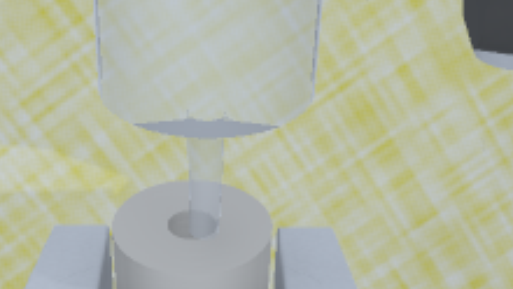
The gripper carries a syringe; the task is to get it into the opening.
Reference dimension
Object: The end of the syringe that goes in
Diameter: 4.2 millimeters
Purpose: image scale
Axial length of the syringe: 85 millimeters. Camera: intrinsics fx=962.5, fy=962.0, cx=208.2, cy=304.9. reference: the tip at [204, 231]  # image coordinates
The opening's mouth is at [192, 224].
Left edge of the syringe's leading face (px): [190, 231]
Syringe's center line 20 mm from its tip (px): [206, 74]
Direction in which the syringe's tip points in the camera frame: [-0.01, 0.78, 0.62]
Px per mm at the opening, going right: 8.3

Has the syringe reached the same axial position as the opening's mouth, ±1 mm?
Yes
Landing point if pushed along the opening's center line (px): [204, 233]
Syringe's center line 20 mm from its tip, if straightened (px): [205, 78]
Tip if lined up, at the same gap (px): [192, 223]
